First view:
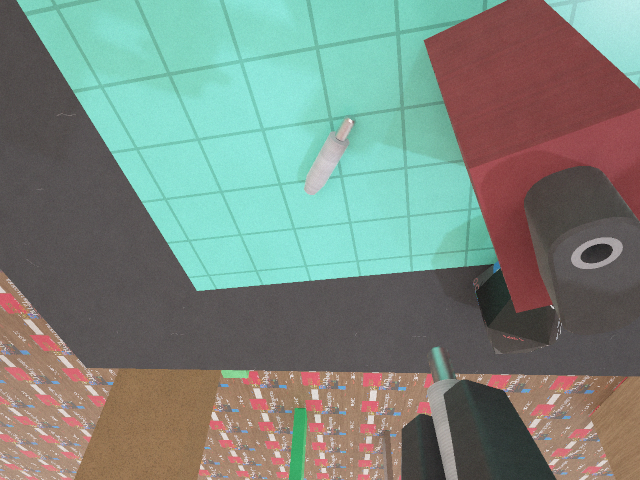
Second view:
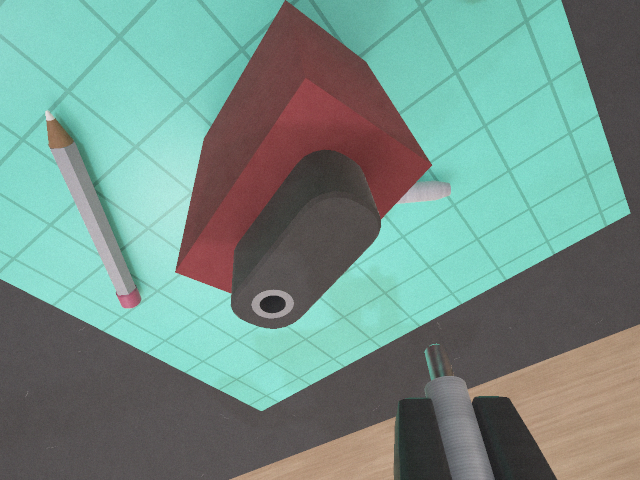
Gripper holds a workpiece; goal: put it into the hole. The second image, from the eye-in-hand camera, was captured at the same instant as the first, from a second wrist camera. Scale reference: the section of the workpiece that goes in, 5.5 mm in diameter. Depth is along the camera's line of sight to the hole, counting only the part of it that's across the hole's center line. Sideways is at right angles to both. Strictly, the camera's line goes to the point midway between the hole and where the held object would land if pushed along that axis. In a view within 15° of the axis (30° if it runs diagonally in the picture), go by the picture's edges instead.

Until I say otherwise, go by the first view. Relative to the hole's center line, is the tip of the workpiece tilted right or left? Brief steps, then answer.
Tip at (437, 351)
10 mm back along its center line: (446, 386)
If it were straight, that would be at (443, 388)
The difference has a component of 3.6 px right
At about 4.23 px/mm, that's 3.6 / 4.23 = 0.9 mm
Its rear end leans asin(0.9 / 10) = 5° that way, so its tip points left
=> left
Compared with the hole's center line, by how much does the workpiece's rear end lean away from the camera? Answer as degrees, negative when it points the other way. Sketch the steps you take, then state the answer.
Tip at (437, 351)
10 mm back along its center line: (446, 386)
If it were straight, that would be at (443, 388)
The difference has a component of 1.3 px towards the camera
At about 2.15 px/mm, that's 1.3 / 2.15 = 0.6 mm
Its rear end leans asin(0.6 / 10) = 3° that way, so its tip points away from the camera
=> -3
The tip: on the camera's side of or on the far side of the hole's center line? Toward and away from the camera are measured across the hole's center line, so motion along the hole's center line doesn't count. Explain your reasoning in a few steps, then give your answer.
The first view: tip at (437, 351), hole at (596, 253)
The second view: tip at (434, 348), hole at (272, 304)
Let g be the gap along the axis, d the offset away from the first view's camera, and s the offset to the right in the first view
s ≈ -40.0 mm
In the first view it looks 8.0 mm out along the axis: 0.8 g + 0.58 d + 0.14 s = 8.0
In the second view it looks 13.3 mm out along the axis: 0.74 g - 0.56 d - 0.37 s = 13.3
Solving: g = 7.7 mm, d = 12.8 mm
=> far side
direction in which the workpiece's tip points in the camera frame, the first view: [-0.01, -0.63, 0.77]
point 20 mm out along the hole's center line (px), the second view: (275, 377)
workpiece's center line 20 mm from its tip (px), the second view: (454, 425)
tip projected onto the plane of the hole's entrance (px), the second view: (425, 325)
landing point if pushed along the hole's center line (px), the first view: (432, 326)
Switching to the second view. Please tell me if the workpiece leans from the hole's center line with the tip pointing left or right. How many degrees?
6° right
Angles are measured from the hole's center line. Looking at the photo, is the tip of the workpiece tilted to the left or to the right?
To the right.
